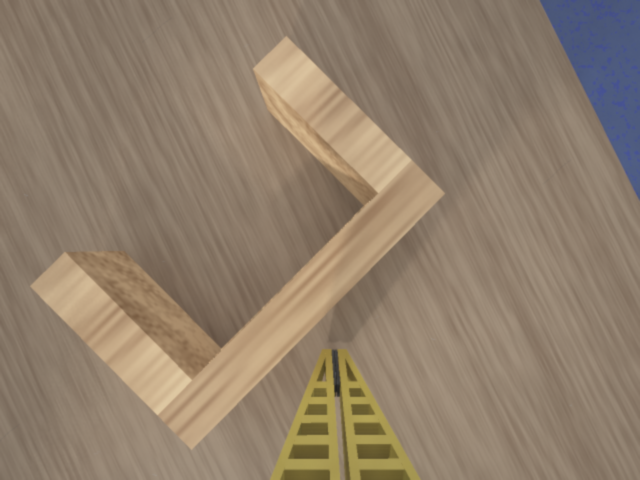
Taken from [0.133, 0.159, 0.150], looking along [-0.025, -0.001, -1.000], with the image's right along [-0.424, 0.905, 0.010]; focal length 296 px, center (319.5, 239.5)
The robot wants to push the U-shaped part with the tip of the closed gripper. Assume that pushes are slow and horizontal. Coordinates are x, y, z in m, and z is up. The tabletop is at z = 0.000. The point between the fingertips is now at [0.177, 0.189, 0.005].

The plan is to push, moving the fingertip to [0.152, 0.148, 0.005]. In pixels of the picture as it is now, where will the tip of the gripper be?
[280, 271]

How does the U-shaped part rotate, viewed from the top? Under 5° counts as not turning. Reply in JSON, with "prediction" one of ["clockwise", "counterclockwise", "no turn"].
{"prediction": "no turn"}
